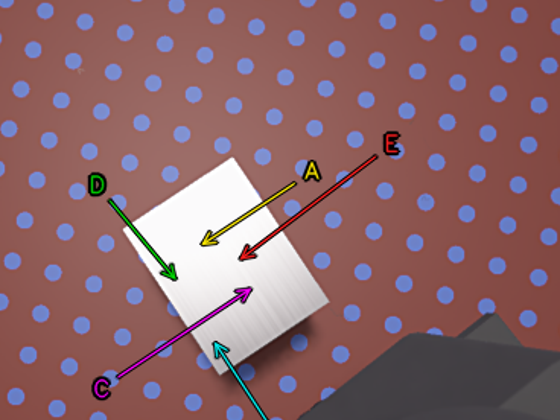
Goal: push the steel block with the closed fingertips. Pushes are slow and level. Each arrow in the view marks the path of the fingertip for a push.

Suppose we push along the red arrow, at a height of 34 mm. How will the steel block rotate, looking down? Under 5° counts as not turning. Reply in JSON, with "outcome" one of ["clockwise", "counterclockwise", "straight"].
{"outcome": "straight"}
